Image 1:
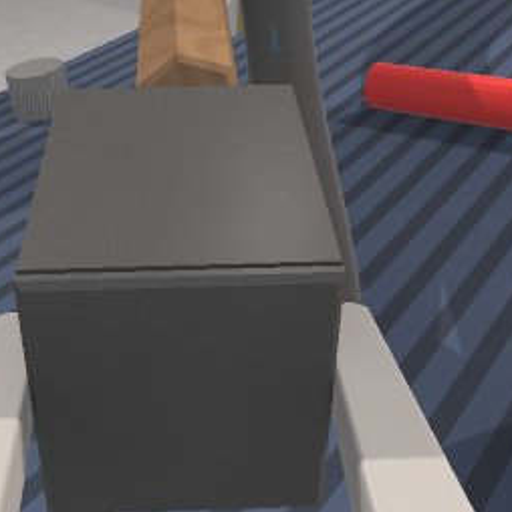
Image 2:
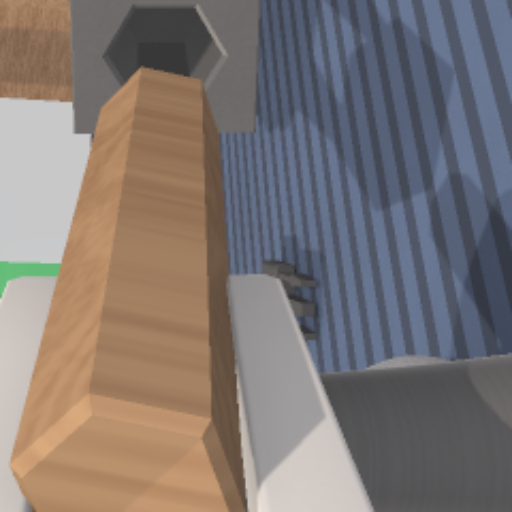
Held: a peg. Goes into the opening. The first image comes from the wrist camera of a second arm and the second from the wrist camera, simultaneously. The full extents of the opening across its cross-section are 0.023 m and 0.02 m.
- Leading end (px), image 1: [190, 103]
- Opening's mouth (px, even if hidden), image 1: [178, 190]
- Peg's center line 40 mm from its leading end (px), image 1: [185, 9]
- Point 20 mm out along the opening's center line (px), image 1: [176, 125]
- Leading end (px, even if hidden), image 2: [160, 118]
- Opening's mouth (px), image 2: [165, 56]
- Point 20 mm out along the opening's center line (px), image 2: [168, 93]
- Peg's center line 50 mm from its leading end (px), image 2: [145, 285]
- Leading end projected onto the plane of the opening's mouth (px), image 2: [157, 68]
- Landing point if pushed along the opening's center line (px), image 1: [194, 181]

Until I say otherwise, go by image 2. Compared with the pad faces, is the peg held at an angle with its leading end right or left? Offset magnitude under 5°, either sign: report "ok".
ok

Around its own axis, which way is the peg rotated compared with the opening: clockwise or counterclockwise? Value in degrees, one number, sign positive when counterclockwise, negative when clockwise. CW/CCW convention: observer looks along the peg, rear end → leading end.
-12

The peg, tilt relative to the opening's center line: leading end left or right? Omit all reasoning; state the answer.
Right

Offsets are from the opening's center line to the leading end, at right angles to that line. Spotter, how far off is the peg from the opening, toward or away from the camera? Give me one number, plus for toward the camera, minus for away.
-2.5 mm

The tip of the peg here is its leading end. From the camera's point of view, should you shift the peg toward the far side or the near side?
The near side

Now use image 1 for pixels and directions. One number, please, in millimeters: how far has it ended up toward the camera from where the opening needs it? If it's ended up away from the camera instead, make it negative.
+1.4 mm

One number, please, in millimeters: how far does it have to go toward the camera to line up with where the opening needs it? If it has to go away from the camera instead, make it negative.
-1.4 mm

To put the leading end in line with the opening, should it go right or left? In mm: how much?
Left, 2.6 mm

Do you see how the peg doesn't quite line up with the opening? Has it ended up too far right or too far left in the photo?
It's ended up too far right.
